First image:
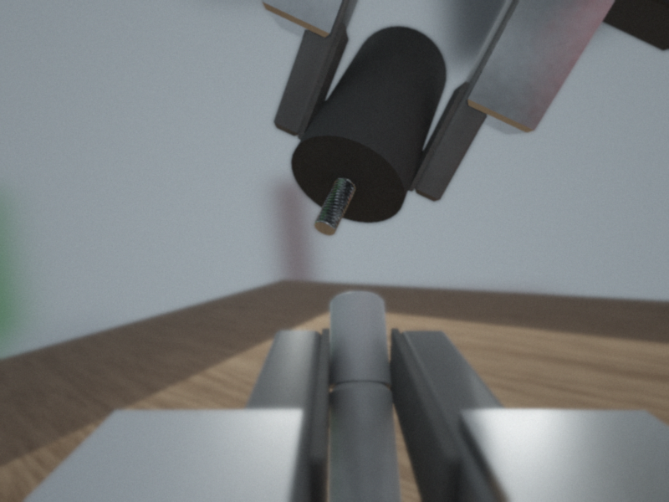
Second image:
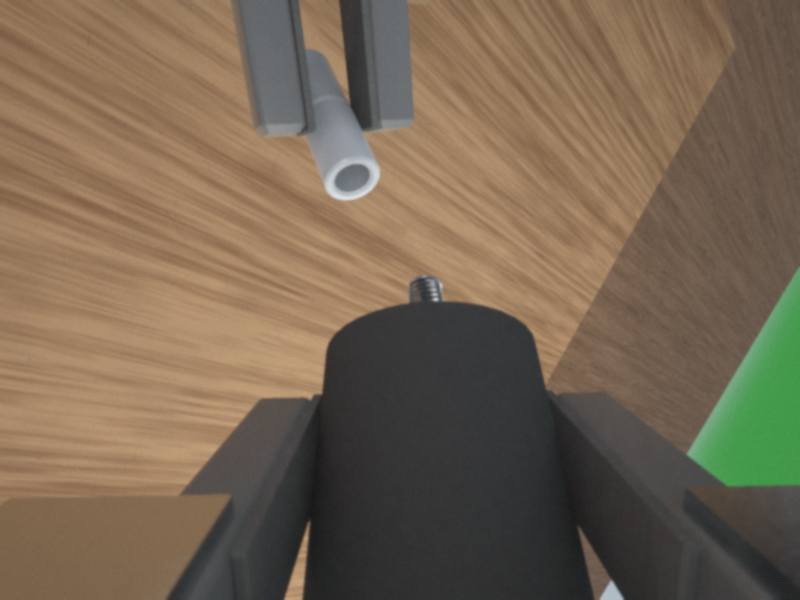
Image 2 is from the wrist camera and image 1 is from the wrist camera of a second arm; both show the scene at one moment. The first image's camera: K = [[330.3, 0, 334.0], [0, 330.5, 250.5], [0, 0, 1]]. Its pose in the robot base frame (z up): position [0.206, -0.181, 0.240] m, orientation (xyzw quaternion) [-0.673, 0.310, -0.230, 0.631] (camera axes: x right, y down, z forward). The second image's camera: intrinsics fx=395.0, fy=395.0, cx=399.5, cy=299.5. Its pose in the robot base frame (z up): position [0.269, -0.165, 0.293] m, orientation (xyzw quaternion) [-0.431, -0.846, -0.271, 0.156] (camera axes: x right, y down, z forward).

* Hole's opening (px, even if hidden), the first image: (356, 302)
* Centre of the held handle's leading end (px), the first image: (324, 229)
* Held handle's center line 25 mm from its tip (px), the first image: (358, 158)
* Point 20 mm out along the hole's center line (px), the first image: (353, 222)
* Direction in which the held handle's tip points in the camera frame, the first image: [-0.37, 0.82, -0.44]
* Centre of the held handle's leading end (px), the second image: (424, 284)
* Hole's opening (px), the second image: (353, 180)
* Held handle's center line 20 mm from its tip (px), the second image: (431, 391)
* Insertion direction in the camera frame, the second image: [-0.36, -0.84, 0.40]
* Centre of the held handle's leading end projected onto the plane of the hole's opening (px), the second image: (383, 195)
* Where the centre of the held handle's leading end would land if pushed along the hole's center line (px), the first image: (322, 311)
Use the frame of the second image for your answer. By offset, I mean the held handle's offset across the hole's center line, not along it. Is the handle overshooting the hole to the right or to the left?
right
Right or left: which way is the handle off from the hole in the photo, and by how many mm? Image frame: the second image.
Right, 4 mm
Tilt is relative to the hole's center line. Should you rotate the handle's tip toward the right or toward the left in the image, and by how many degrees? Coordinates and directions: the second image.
Toward the left, 17.2°
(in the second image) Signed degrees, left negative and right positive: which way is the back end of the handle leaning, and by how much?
-17.2°
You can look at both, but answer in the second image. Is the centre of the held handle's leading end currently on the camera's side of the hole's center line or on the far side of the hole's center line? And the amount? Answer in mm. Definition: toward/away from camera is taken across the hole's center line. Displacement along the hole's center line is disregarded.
7 mm to the far side
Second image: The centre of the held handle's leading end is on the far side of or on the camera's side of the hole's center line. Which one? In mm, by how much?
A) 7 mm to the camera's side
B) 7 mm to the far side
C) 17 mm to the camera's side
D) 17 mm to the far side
B
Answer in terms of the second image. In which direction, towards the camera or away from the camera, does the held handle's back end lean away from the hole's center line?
Towards
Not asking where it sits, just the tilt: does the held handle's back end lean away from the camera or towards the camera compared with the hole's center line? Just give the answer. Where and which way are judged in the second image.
Towards
